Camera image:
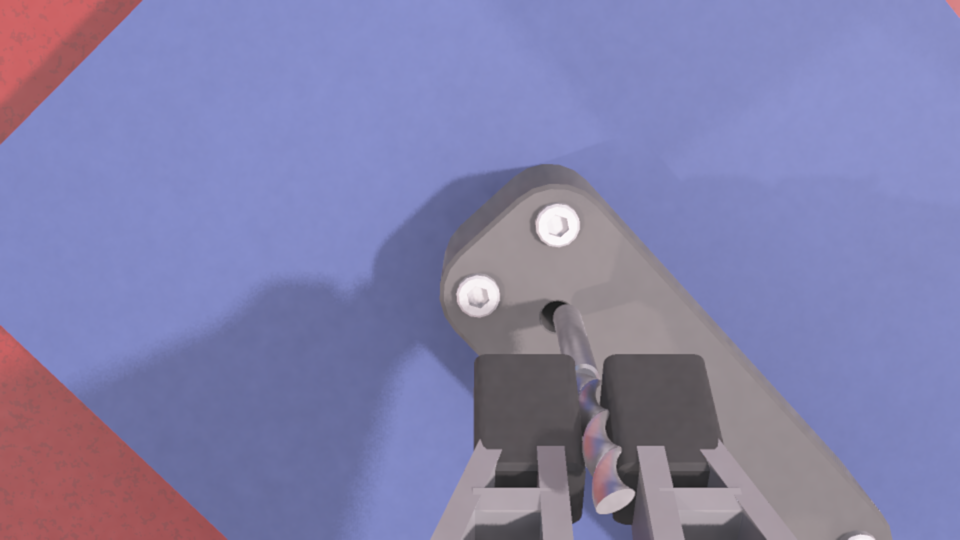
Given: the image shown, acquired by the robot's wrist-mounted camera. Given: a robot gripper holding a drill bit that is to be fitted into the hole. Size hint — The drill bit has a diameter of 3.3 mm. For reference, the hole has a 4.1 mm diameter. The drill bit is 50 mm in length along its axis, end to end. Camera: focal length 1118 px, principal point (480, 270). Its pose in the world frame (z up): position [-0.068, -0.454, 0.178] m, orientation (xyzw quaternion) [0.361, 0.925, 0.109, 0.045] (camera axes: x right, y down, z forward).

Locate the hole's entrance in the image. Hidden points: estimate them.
(557, 317)

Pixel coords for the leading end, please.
(566, 316)

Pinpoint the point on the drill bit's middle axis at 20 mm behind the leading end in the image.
(581, 372)

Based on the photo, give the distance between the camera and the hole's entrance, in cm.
14.0 cm

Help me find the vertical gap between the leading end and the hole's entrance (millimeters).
4

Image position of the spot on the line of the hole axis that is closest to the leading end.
(559, 326)

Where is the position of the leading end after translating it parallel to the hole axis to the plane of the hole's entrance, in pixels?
(564, 308)

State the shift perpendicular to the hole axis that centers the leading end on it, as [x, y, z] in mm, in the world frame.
[1.5, 0.2, 0.0]

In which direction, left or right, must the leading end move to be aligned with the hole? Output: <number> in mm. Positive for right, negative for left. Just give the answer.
-1

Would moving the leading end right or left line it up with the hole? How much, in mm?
1 mm left

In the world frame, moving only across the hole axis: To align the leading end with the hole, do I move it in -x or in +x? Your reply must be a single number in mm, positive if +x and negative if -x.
1

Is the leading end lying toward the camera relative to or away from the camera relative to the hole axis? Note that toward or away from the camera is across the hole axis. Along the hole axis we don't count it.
toward

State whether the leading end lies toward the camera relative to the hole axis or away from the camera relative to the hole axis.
toward

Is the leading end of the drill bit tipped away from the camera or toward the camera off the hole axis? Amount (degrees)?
1° toward
